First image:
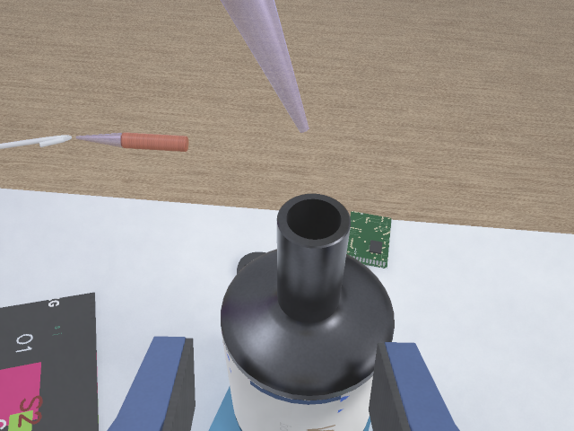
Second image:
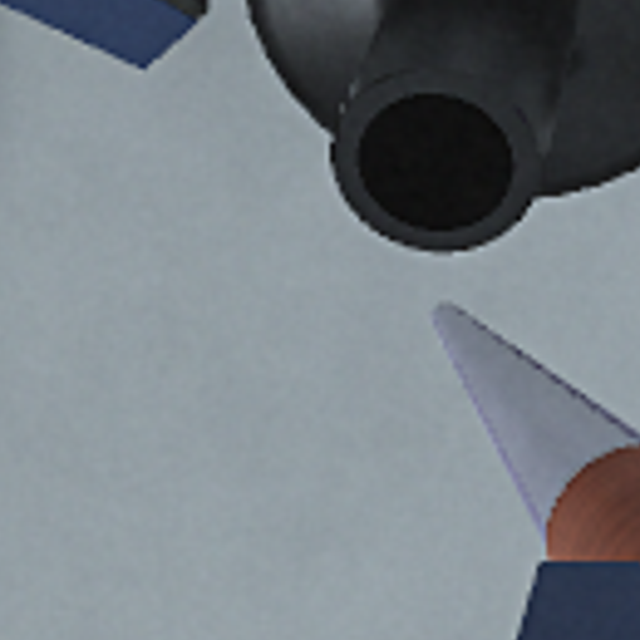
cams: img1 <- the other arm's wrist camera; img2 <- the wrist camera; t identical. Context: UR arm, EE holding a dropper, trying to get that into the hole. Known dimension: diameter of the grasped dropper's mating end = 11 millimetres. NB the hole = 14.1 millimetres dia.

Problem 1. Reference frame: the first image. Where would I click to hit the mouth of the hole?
(313, 218)
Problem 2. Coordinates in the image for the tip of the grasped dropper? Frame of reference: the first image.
(304, 130)
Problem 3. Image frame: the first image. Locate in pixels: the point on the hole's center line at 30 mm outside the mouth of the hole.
(320, 124)
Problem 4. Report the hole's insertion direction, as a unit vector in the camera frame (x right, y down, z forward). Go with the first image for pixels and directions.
[-0.01, 0.68, 0.74]
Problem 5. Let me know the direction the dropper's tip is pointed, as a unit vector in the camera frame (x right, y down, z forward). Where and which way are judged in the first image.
[0.39, 0.81, 0.45]
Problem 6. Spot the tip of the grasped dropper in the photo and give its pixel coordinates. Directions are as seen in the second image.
(443, 314)
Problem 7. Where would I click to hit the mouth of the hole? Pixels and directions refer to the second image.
(435, 163)
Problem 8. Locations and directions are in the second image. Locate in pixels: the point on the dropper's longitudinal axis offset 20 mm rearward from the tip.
(540, 425)
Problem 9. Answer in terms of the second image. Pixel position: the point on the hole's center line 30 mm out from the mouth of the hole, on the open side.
(377, 338)
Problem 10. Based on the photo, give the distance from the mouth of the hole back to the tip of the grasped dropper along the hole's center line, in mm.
25.8 mm
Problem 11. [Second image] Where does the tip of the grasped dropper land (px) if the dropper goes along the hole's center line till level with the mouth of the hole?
(486, 166)
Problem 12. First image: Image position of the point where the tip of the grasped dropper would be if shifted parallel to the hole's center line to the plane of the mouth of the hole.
(301, 209)
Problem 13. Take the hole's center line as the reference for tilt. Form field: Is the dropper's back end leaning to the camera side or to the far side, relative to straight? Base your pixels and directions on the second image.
The back end leans 13.1° to the camera side.
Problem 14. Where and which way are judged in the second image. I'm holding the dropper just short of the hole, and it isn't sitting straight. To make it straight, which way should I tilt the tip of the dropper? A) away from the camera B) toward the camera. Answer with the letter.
B
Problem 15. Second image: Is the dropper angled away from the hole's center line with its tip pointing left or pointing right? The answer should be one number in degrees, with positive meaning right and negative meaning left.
-26.7
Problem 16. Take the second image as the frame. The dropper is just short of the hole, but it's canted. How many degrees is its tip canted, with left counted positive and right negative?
+26.7°
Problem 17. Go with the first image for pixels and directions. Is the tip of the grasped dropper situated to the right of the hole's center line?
No
